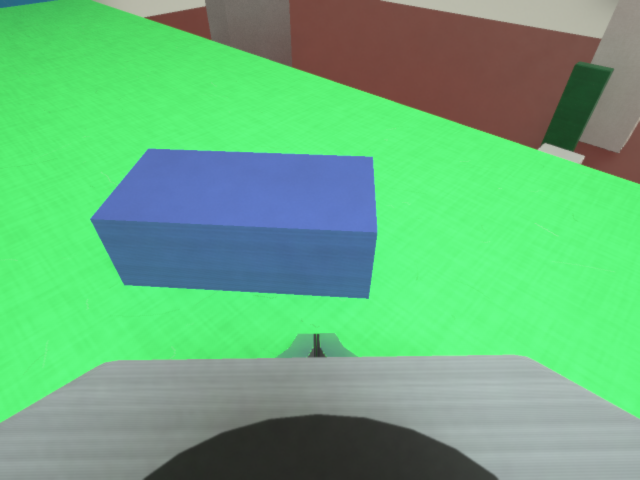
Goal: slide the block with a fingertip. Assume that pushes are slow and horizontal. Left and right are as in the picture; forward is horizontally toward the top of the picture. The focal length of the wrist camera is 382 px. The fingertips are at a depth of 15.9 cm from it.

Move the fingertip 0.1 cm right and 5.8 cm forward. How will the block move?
It slides, and turns counterclockwise by about 15° (seen from above).
